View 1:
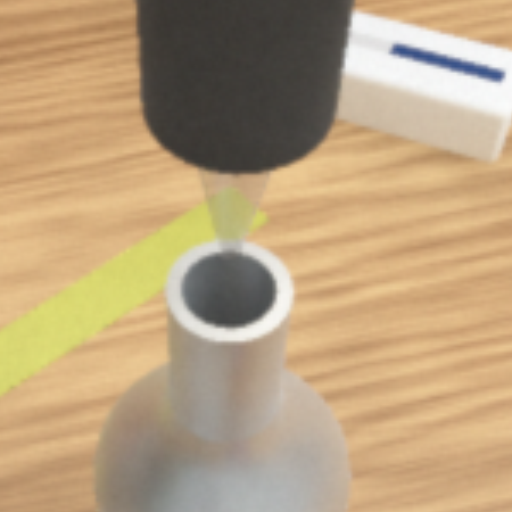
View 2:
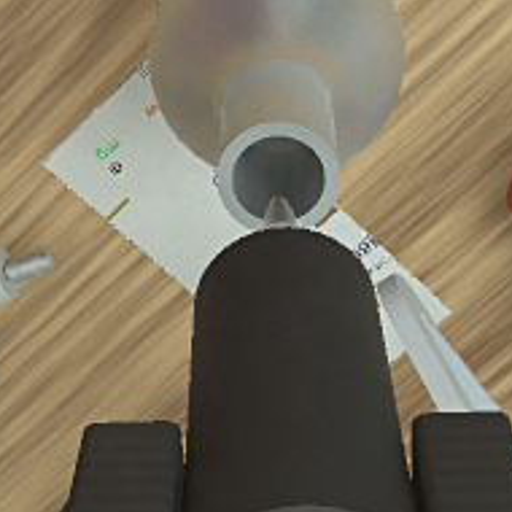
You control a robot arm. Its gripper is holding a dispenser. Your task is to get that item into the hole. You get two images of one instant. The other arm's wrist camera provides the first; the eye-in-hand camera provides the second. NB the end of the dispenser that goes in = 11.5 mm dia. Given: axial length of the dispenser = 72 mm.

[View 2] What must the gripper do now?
It's lined up and straight, so guide it straight in.
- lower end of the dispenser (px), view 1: [230, 252]
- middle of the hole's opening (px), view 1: [229, 289]
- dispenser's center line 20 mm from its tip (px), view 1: [236, 139]
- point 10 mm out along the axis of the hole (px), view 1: [231, 239]
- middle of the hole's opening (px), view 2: [278, 179]
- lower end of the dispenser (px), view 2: [278, 204]
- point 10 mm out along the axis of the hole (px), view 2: [278, 211]
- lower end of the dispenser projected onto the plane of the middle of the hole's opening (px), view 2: [278, 180]
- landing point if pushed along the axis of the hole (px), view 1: [228, 289]
